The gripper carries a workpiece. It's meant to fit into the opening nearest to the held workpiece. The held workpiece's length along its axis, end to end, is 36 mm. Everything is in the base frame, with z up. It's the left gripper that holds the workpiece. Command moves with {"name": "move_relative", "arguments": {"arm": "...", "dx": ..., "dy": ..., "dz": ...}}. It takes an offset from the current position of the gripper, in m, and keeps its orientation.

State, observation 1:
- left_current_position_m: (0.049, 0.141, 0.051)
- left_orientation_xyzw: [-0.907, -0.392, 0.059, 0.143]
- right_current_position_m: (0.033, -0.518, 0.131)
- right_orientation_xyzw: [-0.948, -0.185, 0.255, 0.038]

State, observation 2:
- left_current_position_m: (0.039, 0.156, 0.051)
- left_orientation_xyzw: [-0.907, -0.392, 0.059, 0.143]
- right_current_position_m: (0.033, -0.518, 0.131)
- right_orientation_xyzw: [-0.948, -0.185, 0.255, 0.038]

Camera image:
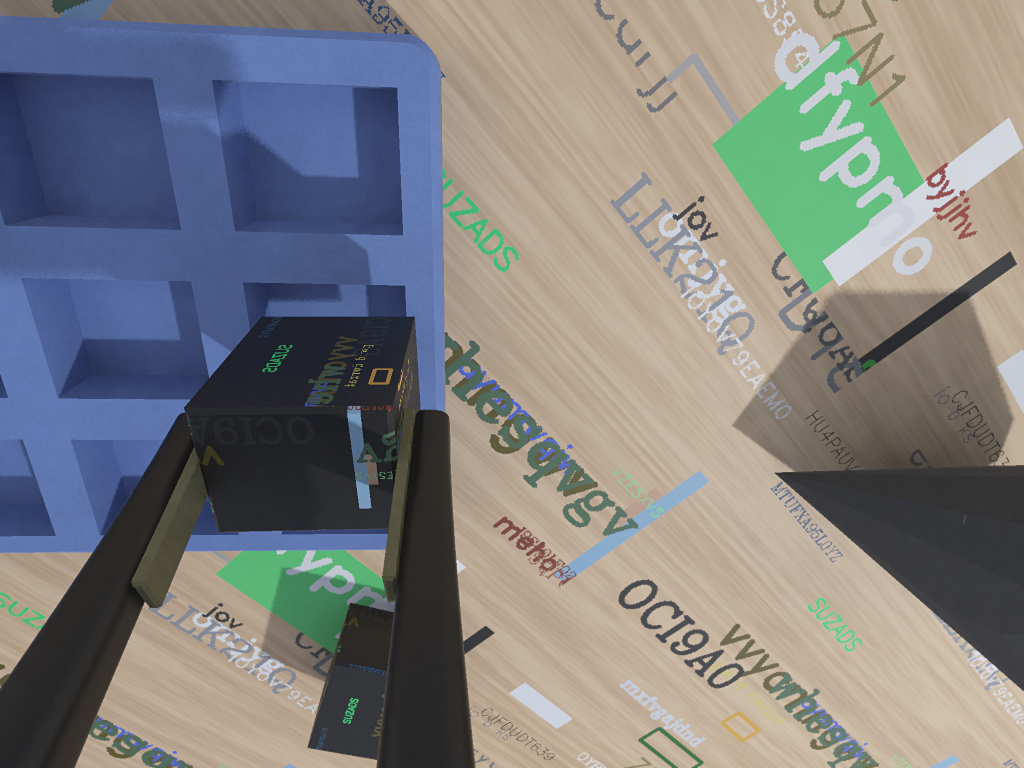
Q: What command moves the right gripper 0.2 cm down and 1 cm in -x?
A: {"name": "move_relative", "arguments": {"arm": "right", "dx": -0.010, "dy": 0.000, "dz": -0.002}}
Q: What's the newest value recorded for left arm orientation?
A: [-0.907, -0.392, 0.059, 0.143]
